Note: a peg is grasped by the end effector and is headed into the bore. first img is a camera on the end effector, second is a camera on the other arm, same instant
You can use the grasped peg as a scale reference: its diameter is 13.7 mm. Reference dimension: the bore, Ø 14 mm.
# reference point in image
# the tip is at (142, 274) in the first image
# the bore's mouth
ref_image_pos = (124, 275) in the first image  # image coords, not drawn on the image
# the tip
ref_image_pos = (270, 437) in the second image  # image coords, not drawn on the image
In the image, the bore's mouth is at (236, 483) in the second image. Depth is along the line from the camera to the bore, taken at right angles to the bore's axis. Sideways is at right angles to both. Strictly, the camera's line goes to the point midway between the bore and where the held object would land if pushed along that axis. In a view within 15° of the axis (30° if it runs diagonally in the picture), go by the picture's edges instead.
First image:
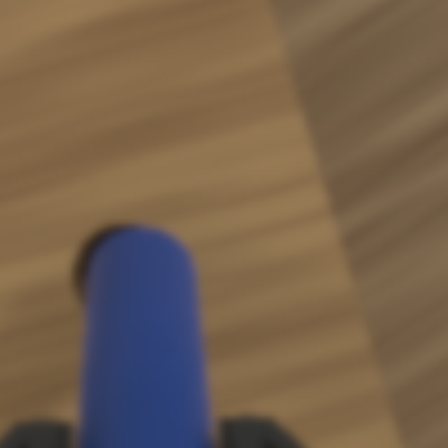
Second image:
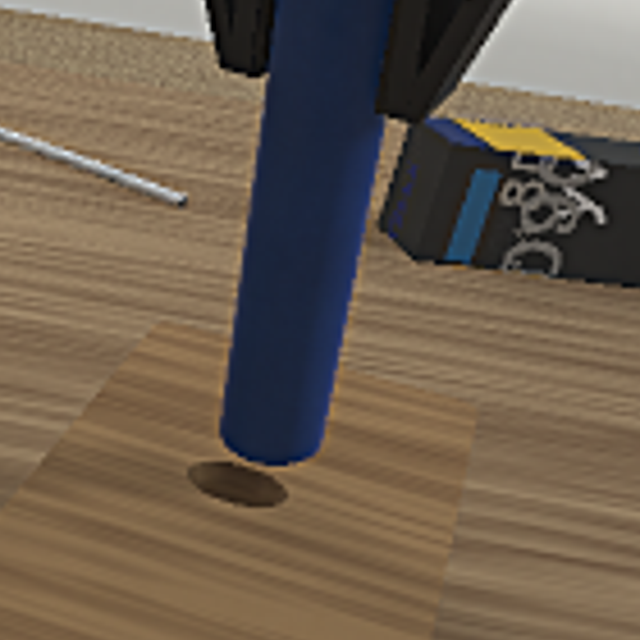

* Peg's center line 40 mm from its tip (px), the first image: (144, 412)
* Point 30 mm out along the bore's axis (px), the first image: (117, 280)
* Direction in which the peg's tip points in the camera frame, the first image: [-0.03, -0.30, 0.95]
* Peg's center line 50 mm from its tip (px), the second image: (325, 106)
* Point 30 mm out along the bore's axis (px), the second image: (297, 279)
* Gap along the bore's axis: 8 mm
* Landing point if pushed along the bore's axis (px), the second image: (253, 490)
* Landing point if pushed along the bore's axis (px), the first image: (143, 273)
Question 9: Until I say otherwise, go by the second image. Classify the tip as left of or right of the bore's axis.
Right
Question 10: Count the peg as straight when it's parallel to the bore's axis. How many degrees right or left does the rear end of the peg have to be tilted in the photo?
6° right.
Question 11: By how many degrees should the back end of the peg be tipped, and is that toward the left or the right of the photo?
6°, toward the right.
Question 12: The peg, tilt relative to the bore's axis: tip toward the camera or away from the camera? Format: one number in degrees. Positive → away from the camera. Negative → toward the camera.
19
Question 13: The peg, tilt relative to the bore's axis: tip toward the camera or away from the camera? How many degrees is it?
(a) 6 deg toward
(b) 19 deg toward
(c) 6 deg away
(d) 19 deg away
d
